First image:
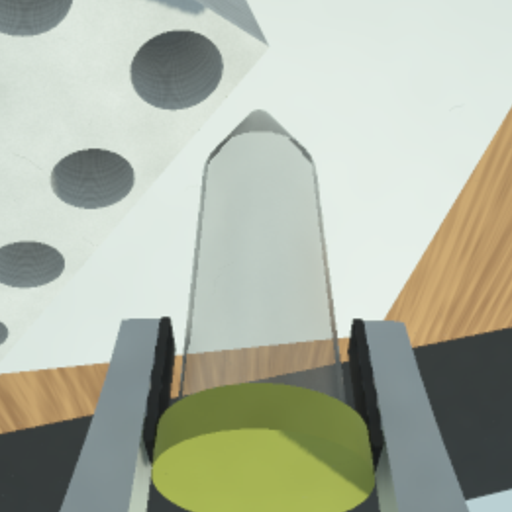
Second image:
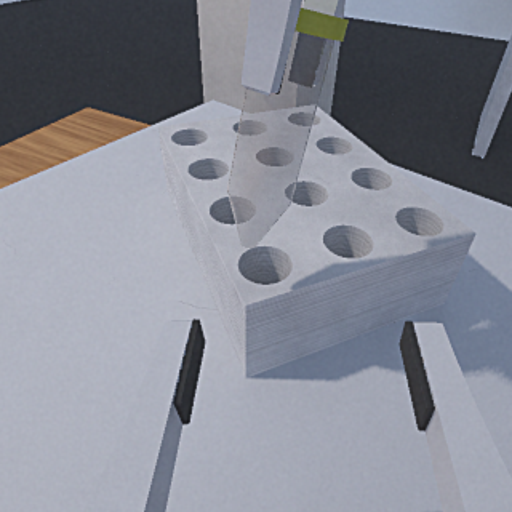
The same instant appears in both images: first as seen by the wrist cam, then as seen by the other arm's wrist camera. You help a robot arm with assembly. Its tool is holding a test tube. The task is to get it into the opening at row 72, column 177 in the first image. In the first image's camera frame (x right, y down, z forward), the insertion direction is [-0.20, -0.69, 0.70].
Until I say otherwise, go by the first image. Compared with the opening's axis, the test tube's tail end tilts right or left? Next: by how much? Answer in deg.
Left, 13 degrees
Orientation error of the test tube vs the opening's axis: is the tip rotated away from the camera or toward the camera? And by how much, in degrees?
Away, 8 degrees
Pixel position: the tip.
(259, 120)
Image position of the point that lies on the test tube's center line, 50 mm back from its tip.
(260, 257)
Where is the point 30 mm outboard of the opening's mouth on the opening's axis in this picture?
(194, 135)
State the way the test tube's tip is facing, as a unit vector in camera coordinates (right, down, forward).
[0.05, -0.65, 0.76]
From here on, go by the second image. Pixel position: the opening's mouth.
(265, 264)
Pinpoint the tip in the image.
(248, 244)
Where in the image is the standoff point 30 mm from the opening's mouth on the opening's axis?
(267, 218)
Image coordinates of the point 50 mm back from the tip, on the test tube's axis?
(273, 135)
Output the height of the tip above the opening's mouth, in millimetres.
28.0 mm
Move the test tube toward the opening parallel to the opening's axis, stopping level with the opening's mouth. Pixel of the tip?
(248, 287)
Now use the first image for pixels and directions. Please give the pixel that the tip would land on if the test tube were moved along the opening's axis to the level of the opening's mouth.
(236, 63)
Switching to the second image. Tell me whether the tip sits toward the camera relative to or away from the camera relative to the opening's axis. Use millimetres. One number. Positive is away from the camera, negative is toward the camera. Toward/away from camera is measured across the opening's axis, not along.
-16.1
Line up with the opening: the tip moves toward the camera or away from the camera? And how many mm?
Away, 16.1 mm
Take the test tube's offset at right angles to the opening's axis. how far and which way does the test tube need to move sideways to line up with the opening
8.3 mm right
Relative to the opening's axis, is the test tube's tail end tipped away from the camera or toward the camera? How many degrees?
Away, 11 degrees
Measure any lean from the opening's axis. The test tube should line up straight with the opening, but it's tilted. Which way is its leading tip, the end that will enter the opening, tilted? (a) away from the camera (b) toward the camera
b
